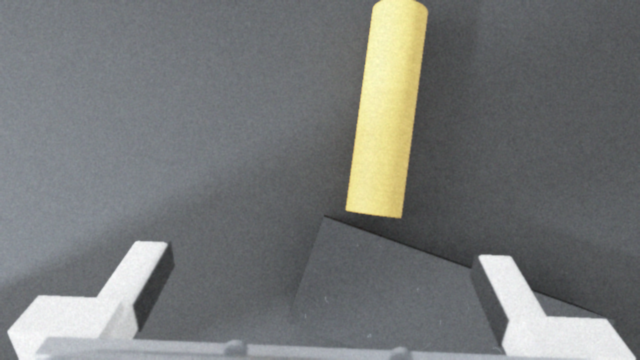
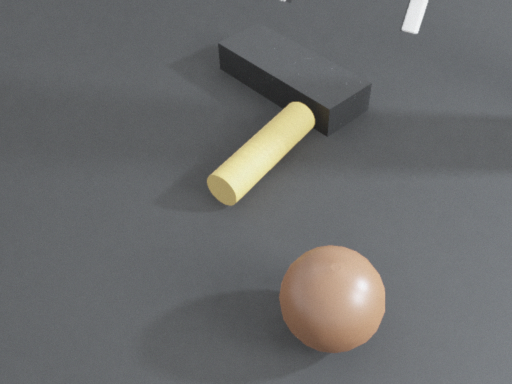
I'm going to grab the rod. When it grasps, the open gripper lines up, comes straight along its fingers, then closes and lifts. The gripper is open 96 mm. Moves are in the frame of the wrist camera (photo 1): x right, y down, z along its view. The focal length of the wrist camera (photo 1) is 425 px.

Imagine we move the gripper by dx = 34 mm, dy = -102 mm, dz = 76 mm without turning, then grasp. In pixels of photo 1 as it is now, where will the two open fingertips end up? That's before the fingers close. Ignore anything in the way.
(294, 23) and (486, 30)

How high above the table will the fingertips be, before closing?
45 mm

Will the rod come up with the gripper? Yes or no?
No
